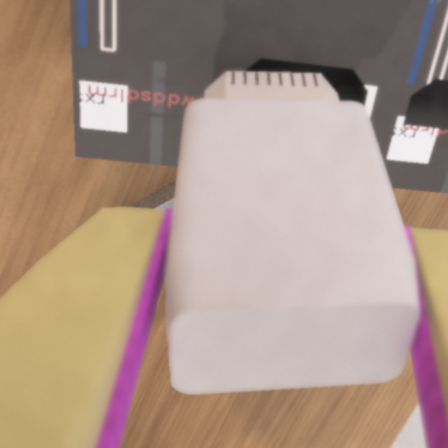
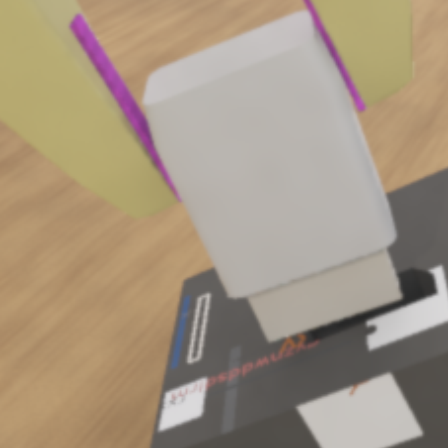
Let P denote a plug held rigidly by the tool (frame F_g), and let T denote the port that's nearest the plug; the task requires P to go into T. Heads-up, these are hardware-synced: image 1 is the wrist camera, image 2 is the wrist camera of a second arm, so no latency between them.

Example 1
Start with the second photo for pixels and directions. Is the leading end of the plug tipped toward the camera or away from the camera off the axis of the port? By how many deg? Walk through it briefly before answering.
If it were straight, the plug would be seen about 60° from end-on
It's seen about 57° from end-on
Its rear end leans 60 - 57 = 3° toward the camera, so its leading end points away from the camera
So: away, 3 degrees
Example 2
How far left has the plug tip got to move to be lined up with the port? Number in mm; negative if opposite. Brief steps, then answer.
Leading end at (332,304), port at (368,302)
Gap along the axis ≈ 2.4 mm
Pushed straight in, it lands at (338,315)
Its miss has a component of 32.6 px left
Scale that way ≈ 6.25 px/mm
Offset = 32.6 / 6.25 = 5.2 mm
So: -5.2
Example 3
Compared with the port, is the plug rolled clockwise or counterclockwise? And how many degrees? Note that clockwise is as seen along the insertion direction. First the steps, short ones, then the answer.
Across its leading end, its midline runs from (269,326) to (398,282)
Matched to the port, that would run from (269,324) to (398,284)
So it's rolled about 3° counterclockwise
So: counterclockwise, 3 degrees
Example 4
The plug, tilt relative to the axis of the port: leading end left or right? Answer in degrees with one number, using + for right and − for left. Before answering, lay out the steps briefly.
Leading end at (332,304)
30 mm back along its center line: (264,143)
If it were straight, that would be at (246,148)
The difference has a component of 17.8 px right
At about 6.93 px/mm, that's 17.8 / 6.93 = 2.6 mm
Its rear end leans asin(2.6 / 30) = 5° that way, so its leading end points left
So: -5
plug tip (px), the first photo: (271,95)
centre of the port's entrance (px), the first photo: (302,89)
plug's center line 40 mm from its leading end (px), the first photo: (291,315)
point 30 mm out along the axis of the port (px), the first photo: (305,221)
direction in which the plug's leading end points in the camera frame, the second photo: [0.38, 0.76, 0.52]
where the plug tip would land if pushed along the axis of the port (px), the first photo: (272,87)
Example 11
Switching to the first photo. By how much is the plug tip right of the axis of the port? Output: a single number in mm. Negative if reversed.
-5.3
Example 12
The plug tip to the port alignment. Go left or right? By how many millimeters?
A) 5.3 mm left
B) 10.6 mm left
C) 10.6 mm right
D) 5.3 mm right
D
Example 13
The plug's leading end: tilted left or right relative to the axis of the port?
left
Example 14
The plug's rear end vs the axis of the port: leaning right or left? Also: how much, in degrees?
right, 5 degrees
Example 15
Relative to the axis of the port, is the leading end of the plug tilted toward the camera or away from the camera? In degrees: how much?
toward, 2 degrees
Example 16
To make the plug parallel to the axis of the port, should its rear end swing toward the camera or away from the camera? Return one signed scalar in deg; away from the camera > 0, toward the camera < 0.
-2
